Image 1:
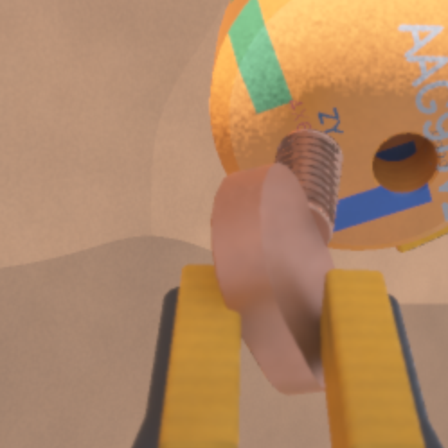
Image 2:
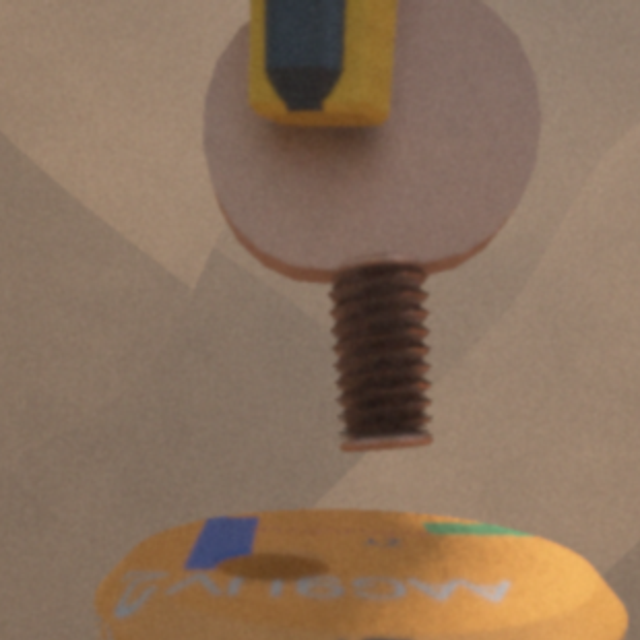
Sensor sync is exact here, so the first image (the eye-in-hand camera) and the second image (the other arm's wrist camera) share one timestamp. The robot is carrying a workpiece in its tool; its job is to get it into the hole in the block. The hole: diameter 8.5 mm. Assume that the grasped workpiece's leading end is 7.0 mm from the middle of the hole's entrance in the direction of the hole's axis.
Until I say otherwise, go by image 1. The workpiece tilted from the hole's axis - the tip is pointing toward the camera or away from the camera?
toward

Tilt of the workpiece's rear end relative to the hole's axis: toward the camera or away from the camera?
away

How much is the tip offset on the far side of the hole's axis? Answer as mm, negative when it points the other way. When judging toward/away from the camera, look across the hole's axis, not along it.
-7.8

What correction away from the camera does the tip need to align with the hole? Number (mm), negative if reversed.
7.8

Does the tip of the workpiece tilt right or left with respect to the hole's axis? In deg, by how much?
right, 11°

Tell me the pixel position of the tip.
(309, 156)

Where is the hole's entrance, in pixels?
(405, 165)

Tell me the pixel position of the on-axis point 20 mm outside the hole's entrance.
(431, 251)

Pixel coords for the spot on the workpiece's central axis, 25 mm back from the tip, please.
(281, 312)

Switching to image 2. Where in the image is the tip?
(386, 447)

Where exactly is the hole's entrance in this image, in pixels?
(273, 563)

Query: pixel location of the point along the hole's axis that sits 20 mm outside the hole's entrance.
(272, 252)

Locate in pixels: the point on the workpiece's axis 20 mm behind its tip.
(371, 166)

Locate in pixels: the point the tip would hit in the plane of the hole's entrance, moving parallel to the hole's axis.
(381, 533)

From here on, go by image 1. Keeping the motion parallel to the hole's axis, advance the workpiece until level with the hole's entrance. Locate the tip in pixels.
(307, 129)

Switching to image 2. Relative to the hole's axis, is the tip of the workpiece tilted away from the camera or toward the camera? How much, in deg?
toward, 11°

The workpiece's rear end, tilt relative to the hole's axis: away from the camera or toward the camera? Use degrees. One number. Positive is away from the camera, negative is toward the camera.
11
